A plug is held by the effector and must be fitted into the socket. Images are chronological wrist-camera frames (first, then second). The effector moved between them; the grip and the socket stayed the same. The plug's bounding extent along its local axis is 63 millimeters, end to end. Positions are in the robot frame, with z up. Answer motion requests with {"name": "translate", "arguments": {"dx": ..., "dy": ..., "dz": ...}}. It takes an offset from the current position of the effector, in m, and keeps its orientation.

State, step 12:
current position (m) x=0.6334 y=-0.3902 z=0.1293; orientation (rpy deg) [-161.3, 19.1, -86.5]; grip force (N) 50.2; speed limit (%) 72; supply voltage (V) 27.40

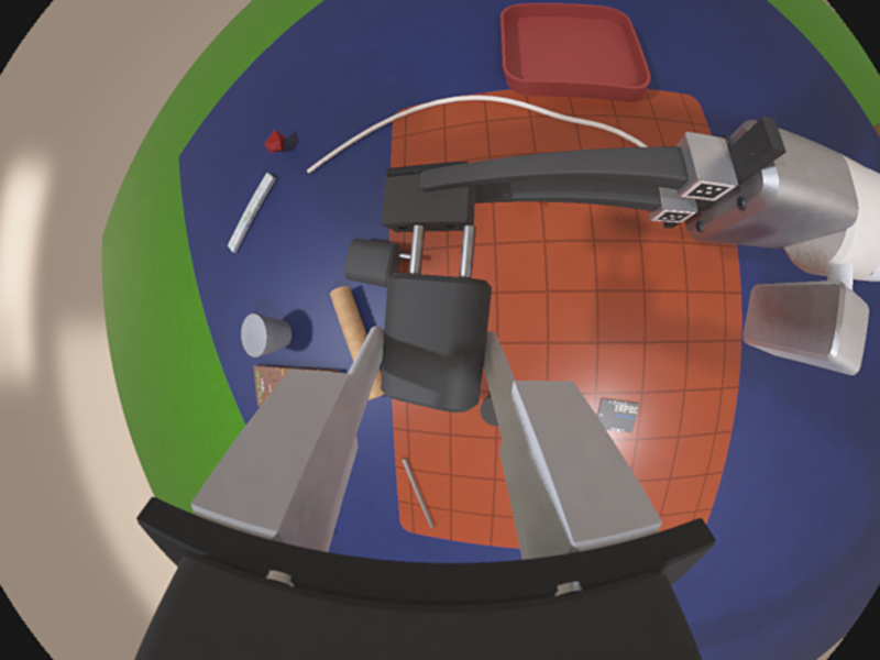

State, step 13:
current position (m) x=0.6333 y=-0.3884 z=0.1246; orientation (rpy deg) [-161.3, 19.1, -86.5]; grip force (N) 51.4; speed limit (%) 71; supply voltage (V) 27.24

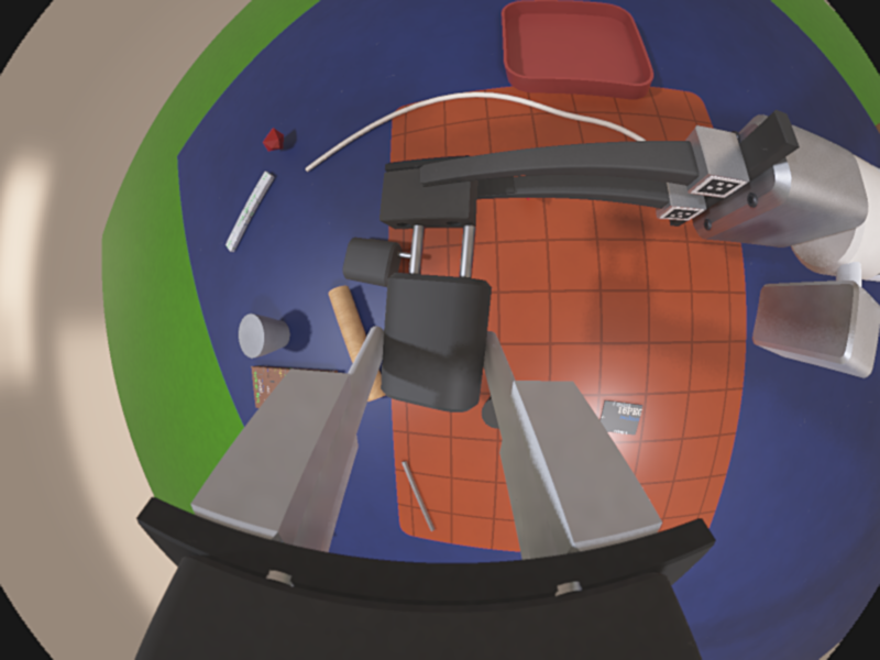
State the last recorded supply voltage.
27.24 V
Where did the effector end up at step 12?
x=0.6334 y=-0.3902 z=0.1293
